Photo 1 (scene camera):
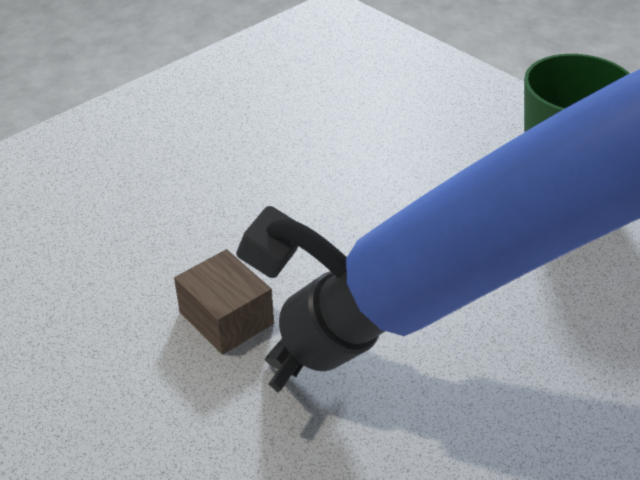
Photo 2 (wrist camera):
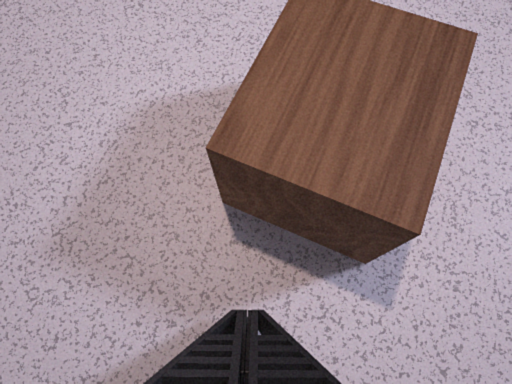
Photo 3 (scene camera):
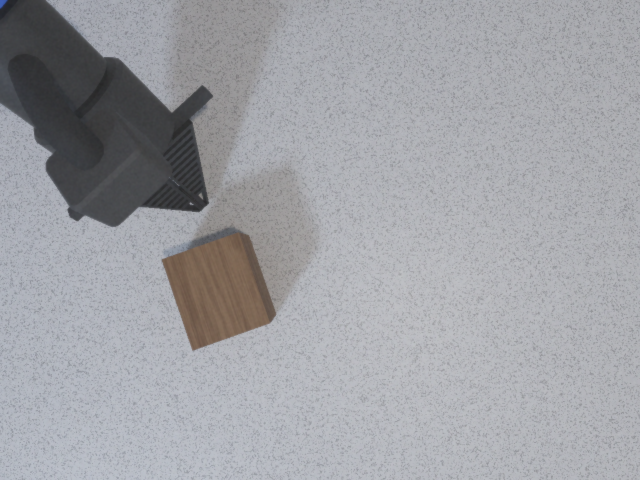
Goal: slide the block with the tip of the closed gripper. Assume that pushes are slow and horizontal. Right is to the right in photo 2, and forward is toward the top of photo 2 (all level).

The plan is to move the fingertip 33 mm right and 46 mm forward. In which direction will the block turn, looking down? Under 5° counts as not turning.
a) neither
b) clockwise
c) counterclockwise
c

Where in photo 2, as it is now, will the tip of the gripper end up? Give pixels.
[351, 168]

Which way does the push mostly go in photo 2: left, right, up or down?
up
